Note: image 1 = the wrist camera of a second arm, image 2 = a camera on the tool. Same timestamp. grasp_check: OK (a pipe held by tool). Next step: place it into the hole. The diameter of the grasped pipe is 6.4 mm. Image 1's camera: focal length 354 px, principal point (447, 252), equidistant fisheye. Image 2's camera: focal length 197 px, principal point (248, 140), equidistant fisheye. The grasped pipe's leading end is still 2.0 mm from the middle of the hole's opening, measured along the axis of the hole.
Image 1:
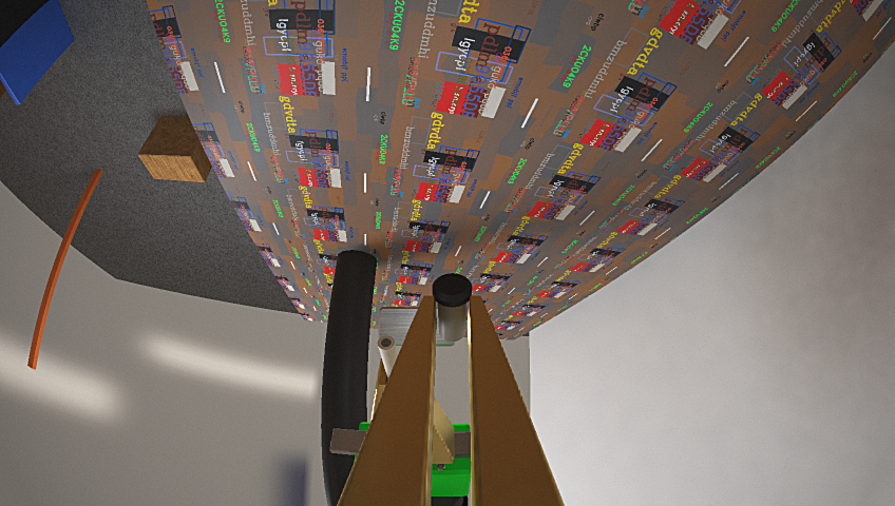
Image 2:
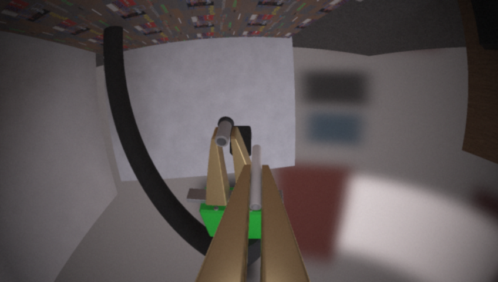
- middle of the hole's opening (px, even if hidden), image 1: (452, 331)
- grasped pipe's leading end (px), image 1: (386, 342)
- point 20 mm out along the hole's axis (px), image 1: (452, 360)
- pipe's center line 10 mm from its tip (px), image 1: (389, 357)
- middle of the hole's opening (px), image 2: (221, 141)
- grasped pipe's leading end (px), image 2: (256, 148)
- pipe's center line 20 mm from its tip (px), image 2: (256, 169)
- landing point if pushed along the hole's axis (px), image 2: (256, 146)
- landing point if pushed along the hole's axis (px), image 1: (385, 339)
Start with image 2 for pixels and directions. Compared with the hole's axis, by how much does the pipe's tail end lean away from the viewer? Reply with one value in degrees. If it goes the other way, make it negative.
0
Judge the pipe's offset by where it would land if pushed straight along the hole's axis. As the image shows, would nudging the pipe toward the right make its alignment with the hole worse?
Yes
